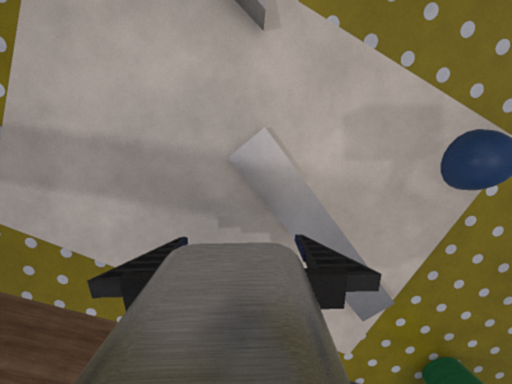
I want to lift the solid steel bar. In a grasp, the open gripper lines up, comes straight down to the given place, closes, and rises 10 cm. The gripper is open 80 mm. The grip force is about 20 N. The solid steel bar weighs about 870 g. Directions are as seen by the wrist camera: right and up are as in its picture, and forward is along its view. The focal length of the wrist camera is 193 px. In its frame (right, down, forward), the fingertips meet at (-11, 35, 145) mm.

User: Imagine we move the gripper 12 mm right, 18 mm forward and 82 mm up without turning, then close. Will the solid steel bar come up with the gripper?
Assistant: No.

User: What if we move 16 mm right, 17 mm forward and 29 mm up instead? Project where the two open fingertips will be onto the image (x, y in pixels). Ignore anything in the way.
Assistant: (214, 200) and (310, 198)

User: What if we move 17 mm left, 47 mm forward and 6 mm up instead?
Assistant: (187, 222) and (267, 220)

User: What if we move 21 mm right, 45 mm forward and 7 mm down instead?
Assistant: (225, 235) and (306, 233)

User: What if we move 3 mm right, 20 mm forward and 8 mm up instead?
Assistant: (200, 224) and (293, 222)
